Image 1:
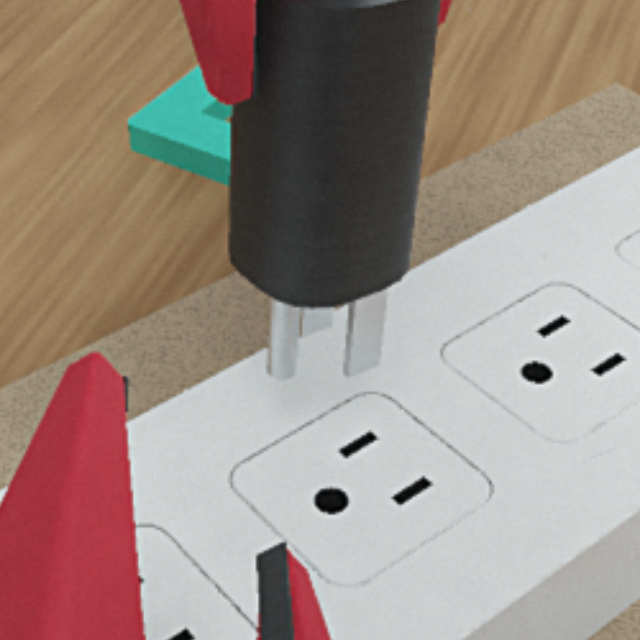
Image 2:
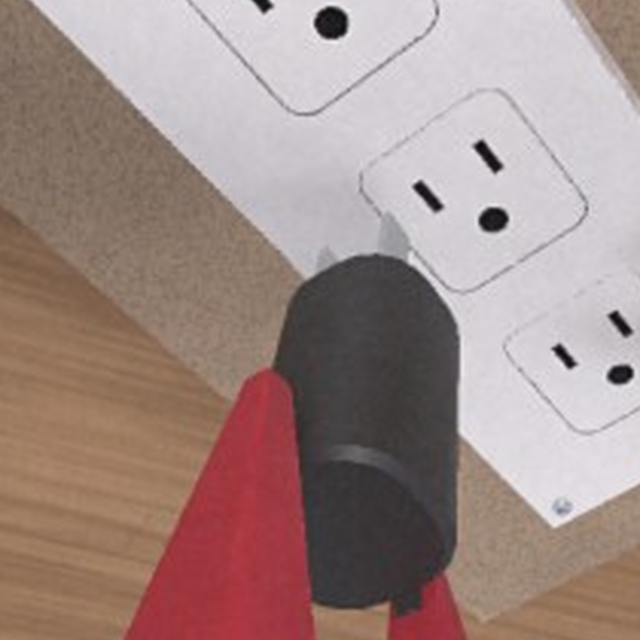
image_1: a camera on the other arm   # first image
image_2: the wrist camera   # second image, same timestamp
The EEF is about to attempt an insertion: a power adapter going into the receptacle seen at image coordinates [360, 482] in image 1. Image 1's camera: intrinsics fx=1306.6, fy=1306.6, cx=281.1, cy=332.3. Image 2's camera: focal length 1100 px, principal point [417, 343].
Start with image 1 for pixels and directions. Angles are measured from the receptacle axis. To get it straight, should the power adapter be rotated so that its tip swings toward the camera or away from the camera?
Away from the camera
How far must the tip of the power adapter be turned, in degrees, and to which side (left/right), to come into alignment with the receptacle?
3 degrees, right
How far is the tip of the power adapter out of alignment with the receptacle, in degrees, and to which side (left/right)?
3 degrees, left
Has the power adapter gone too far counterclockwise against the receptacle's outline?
No
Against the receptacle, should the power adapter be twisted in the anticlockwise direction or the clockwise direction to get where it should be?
anticlockwise
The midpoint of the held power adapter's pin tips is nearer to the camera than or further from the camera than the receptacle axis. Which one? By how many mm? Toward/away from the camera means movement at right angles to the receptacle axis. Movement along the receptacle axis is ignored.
Further, 16 mm
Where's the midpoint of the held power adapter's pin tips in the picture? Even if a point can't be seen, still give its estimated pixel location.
[311, 361]
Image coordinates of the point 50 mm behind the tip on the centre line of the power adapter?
[332, 71]
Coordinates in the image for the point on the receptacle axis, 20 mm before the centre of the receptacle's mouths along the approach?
[364, 390]
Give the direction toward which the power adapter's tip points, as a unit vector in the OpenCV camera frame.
[-0.04, 0.81, 0.59]
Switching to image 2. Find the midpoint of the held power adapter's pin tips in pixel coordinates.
[382, 266]
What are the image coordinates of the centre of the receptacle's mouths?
[474, 197]
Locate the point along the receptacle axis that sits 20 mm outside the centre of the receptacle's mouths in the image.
[486, 259]
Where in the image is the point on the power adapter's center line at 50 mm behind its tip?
[356, 454]
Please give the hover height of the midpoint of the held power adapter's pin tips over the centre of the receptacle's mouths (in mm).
11 mm
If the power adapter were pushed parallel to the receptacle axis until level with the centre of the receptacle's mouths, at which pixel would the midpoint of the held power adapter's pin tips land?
[380, 233]
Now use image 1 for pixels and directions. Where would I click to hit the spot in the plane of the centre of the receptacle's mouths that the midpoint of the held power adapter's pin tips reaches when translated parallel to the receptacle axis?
[311, 408]
